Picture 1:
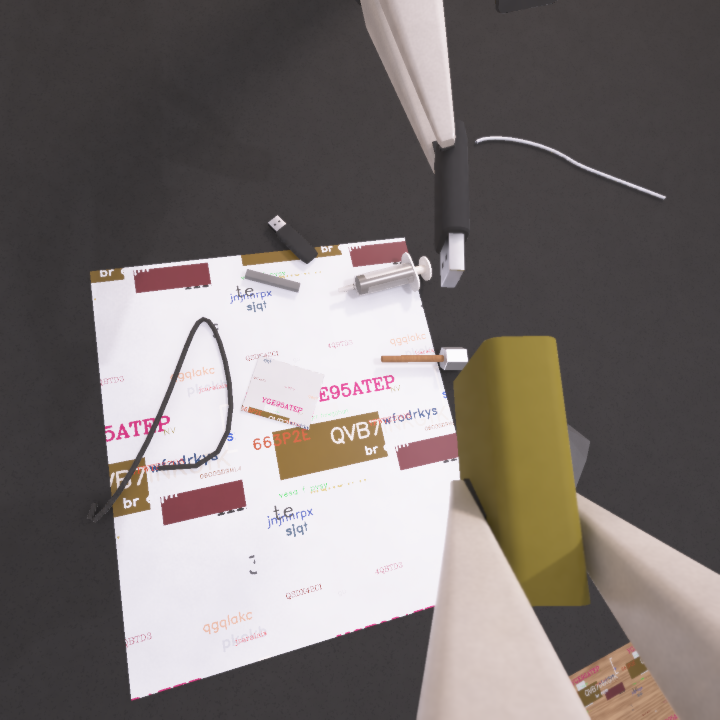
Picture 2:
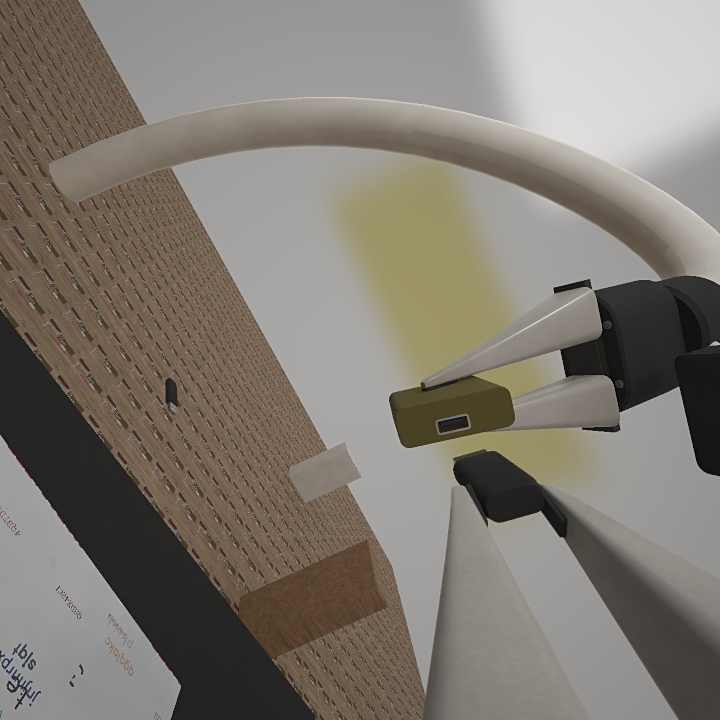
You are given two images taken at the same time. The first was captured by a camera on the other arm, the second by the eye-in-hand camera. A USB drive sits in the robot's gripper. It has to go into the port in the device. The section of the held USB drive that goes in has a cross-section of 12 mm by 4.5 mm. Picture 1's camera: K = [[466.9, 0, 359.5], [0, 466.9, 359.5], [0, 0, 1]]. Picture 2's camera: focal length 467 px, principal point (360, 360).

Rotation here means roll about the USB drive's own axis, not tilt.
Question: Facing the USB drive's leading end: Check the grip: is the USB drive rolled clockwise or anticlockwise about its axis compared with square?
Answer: clockwise
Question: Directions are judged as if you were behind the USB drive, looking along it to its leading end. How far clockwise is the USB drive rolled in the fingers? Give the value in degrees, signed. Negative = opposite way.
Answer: -15
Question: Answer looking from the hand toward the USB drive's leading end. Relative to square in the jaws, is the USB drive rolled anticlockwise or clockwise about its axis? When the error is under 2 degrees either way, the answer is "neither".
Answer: anticlockwise
